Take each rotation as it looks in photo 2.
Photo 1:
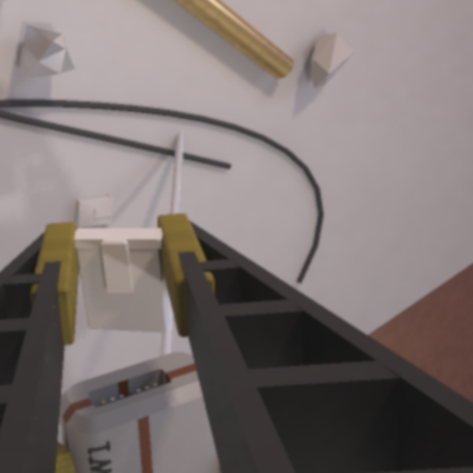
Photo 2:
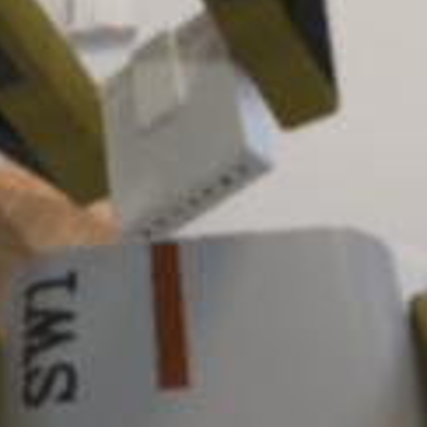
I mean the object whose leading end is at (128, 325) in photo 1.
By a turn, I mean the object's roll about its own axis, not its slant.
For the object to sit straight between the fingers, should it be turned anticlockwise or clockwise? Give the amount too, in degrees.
clockwise, 15°
